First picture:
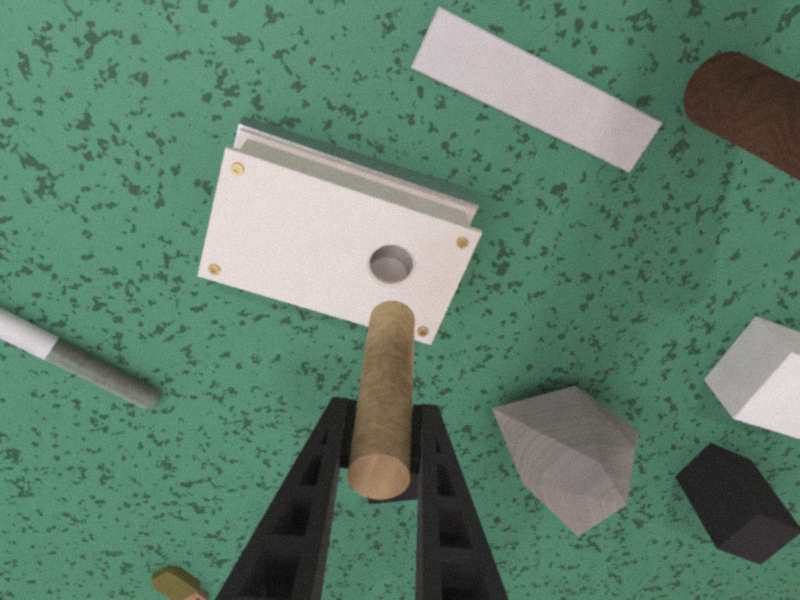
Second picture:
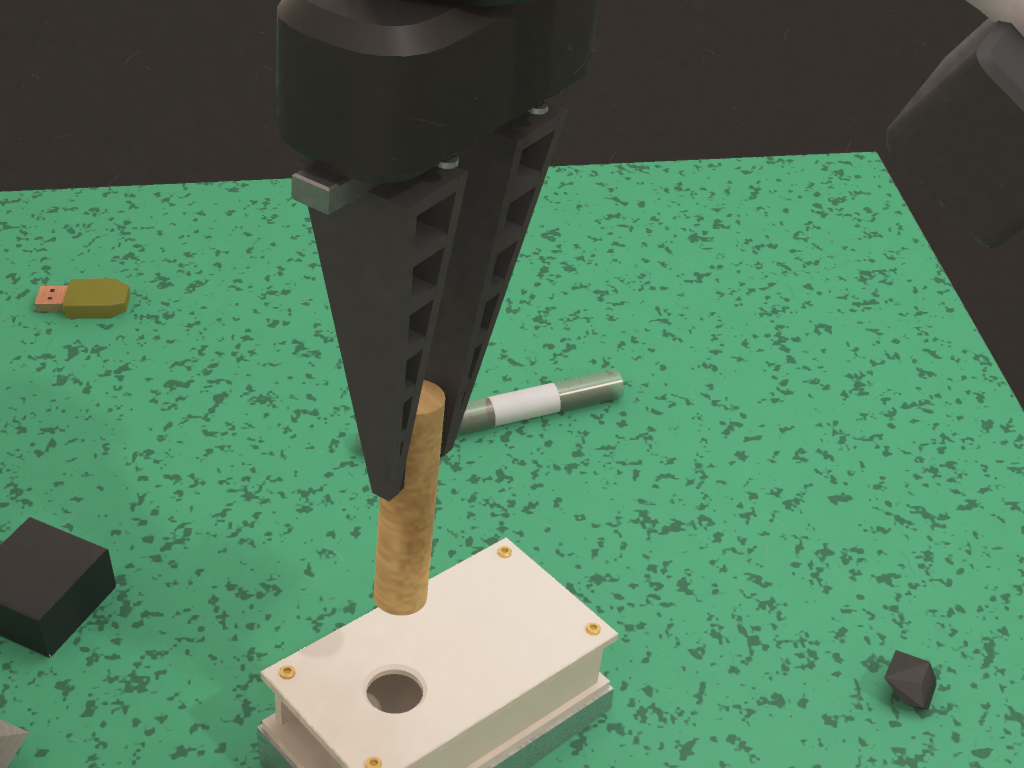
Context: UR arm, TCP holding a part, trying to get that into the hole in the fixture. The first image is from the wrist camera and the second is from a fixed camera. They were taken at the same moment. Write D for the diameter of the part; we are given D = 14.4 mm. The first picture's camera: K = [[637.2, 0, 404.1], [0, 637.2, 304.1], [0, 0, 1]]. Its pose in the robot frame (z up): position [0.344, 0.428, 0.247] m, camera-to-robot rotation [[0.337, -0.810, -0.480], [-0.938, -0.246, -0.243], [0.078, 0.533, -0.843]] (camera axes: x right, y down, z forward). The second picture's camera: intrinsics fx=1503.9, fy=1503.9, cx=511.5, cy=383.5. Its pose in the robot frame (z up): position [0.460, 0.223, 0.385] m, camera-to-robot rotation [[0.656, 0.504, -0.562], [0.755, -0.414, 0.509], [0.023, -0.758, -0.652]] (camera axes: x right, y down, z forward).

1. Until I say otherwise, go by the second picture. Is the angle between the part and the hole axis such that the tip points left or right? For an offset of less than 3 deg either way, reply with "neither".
neither
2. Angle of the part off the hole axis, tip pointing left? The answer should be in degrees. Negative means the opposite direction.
1
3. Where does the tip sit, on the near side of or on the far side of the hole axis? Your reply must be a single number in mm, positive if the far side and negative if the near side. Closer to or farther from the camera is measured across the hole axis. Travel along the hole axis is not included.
-1.1
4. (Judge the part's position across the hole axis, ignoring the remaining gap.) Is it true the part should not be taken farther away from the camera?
No
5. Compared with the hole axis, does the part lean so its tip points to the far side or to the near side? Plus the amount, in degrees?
Near side, 2 deg
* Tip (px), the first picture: [392, 319]
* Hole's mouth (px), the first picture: [391, 266]
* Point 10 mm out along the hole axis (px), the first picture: [390, 279]
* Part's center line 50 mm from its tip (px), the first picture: [383, 426]
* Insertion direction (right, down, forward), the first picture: [-0.01, -0.51, 0.86]
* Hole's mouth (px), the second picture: [394, 688]
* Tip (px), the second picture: [400, 596]
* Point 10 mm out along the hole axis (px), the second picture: [396, 664]
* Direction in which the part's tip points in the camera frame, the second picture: [-0.10, 0.81, 0.58]
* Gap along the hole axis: 38.4 mm
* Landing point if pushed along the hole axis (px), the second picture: [395, 691]
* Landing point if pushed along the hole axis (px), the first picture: [393, 264]
